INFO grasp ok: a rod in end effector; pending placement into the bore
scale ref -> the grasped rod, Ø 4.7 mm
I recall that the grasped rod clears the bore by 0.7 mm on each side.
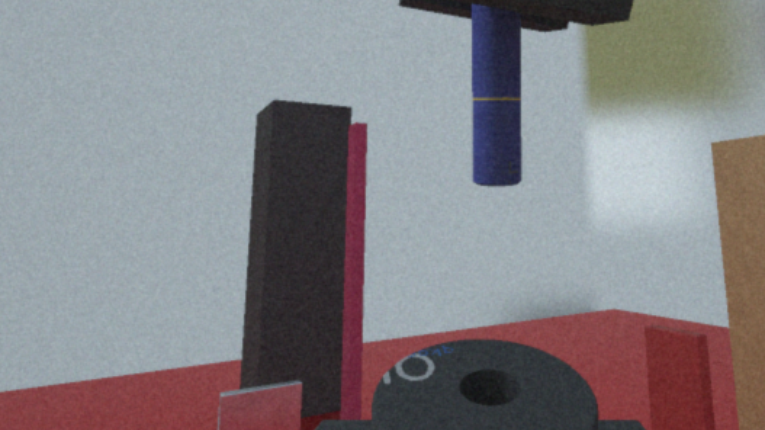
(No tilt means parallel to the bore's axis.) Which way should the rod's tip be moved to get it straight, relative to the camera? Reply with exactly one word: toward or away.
away
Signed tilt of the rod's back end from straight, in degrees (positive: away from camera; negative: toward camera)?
+5°
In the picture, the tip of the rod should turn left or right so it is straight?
left
